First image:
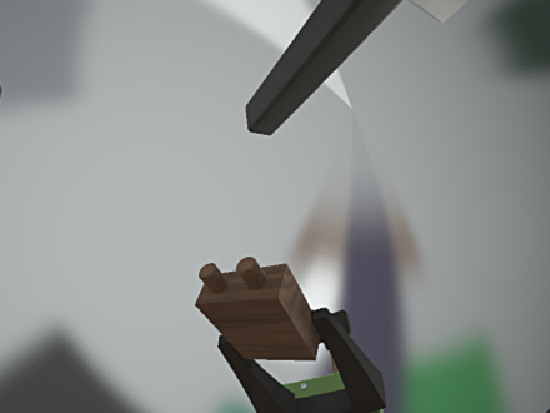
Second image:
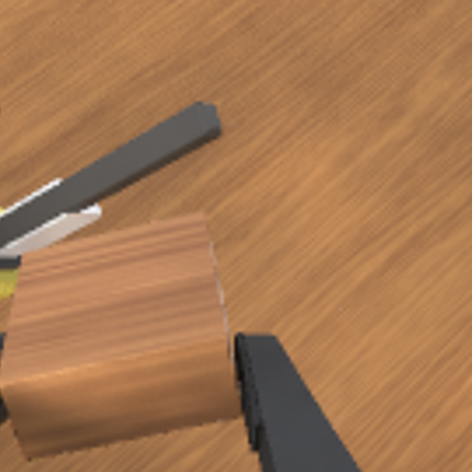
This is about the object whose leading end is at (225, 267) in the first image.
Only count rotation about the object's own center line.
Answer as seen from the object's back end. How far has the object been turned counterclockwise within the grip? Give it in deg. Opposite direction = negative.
14
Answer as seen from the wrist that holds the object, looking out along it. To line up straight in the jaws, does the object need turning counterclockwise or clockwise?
Clockwise
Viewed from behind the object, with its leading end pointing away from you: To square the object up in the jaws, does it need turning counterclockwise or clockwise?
Clockwise
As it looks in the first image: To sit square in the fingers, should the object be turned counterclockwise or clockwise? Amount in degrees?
Counterclockwise, 14°
